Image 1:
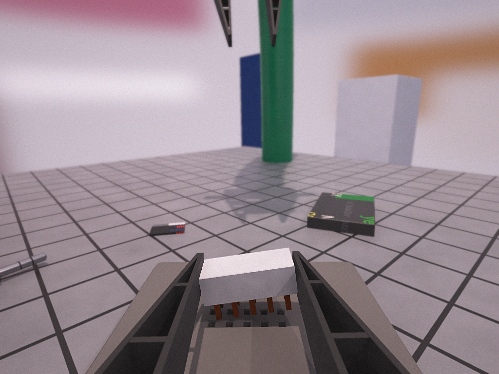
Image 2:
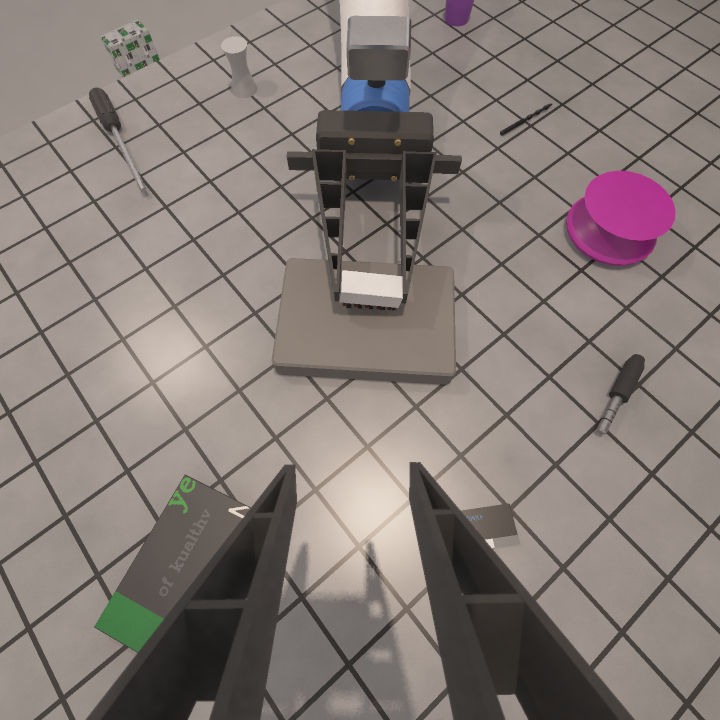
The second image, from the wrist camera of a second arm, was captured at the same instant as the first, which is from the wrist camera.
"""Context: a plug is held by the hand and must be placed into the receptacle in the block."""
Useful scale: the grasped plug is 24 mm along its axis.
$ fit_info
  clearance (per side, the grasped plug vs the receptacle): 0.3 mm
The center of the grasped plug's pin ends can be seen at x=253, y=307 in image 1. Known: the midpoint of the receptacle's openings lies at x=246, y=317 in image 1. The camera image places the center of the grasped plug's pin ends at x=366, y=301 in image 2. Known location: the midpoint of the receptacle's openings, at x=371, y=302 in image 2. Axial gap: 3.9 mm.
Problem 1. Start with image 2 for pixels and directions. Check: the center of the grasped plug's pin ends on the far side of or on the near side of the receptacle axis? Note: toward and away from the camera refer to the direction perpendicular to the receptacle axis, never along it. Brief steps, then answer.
Image 2: bottom at x=366, y=301, receptacle at x=371, y=302
Image 1: bottom at x=253, y=307, receptacle at x=246, y=317
Let g be the gap along the axis, d the offset away from image 2's camera, and s the offset to the right in image 2
s ≈ -3.3 mm
In image 2 it looks 0.1 mm out along the axis: 0.5 g + 0.86 d + 0.01 s = 0.1
In image 1 it looks 4.3 mm out along the axis: 0.78 g - 0.63 d + 0.02 s = 4.3
Solving: g = 3.9 mm, d = -2.1 mm
Final answer: near side
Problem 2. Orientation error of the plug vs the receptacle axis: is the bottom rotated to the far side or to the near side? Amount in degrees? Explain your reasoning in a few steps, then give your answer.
Bottom at x=366, y=301
20 mm back along its center line: x=371, y=286
If it were straight, that would be at x=367, y=286
The difference has a component of 0.1 px to the near side
At about 1.28 px/mm, that's 0.1 / 1.28 = 0.1 mm
Its rear end leans asin(0.1 / 20) = 0° that way
Final answer: 0 degrees
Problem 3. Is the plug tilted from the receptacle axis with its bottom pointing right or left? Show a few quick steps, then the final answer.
Bottom at x=366, y=301
20 mm back along its center line: x=371, y=286
If it were straight, that would be at x=367, y=286
The difference has a component of 4.0 px right
At about 1.49 px/mm, that's 4.0 / 1.49 = 2.7 mm
Its rear end leans asin(2.7 / 20) = 8° that way, so its bottom points left
Final answer: left
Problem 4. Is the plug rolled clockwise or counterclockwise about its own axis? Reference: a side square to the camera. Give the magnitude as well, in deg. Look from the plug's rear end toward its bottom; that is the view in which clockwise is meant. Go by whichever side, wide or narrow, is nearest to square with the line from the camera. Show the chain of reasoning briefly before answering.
Across its bottom, its midline runs from x=342, y=299 to x=390, y=303
Square to the camera, that would run from x=343, y=294 to x=389, y=308
So it's rolled about 14° counterclockwise
Final answer: counterclockwise, 14 degrees
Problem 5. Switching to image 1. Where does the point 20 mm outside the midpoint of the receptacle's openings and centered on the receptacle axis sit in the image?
x=246, y=279
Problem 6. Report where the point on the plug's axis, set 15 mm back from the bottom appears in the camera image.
x=249, y=279
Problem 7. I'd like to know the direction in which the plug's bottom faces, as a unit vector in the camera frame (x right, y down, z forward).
[0.15, 0.96, 0.25]
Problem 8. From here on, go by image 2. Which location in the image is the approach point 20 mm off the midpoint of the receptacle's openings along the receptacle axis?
x=372, y=287
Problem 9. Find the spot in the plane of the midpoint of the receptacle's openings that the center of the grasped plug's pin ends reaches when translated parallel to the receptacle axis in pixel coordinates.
x=366, y=304
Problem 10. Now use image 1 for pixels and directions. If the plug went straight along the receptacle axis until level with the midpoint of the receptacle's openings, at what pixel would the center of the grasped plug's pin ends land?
x=253, y=314
